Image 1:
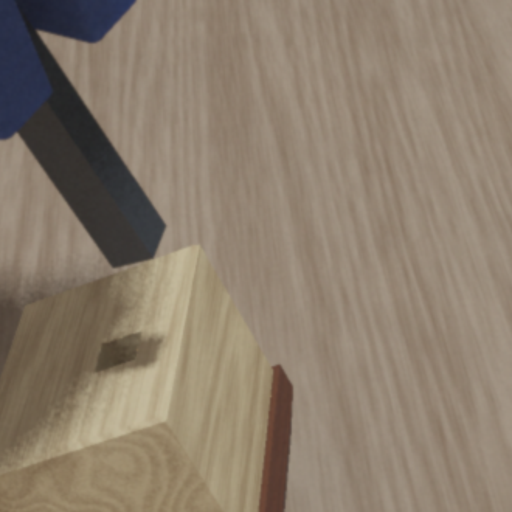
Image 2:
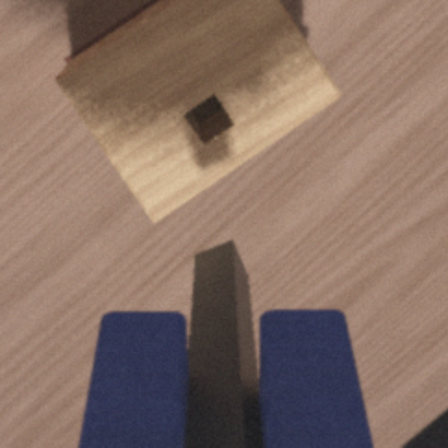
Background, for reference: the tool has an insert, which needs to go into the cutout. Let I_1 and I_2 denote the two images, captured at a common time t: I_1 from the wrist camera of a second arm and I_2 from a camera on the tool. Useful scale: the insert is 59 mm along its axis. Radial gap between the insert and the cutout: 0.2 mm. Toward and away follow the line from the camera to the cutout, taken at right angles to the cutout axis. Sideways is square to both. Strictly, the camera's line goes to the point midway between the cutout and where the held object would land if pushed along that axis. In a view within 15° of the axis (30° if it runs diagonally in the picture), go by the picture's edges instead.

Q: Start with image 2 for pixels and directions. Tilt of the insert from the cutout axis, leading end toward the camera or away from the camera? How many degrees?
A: 0°
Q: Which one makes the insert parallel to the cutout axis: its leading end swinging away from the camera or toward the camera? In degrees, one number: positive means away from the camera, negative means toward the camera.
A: 0
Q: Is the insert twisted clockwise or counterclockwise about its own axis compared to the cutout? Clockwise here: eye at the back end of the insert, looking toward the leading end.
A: clockwise
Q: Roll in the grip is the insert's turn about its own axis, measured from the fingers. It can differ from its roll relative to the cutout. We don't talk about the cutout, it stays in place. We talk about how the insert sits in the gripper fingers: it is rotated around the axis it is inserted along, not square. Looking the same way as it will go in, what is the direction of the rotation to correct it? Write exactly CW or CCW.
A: CW
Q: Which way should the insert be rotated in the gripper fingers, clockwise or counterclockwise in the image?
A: Clockwise
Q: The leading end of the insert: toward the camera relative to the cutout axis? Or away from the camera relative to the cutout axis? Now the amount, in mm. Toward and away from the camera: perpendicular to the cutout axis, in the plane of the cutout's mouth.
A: away, 20.4 mm
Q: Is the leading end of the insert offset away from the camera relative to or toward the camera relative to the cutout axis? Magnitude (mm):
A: away, 20.4 mm
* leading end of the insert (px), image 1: (141, 249)
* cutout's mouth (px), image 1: (118, 351)
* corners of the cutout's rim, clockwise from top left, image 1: (101, 343), (141, 330), (135, 359), (93, 372)
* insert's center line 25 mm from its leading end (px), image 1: (51, 118)
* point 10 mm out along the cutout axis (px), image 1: (88, 304)
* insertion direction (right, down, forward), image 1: [0.43, 0.80, 0.42]
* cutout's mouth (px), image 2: (209, 119)
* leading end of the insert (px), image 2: (221, 264)
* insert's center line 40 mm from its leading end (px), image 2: (224, 396)
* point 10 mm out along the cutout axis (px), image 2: (212, 130)
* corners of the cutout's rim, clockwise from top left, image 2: (183, 114), (214, 93), (235, 124), (204, 145)
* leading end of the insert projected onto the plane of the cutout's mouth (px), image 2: (213, 222)
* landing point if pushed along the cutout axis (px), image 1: (209, 361)
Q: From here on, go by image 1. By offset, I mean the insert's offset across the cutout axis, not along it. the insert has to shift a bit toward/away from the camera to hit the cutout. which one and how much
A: away, 17.5 mm
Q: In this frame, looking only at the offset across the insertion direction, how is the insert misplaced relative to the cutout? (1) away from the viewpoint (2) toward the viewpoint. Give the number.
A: 2
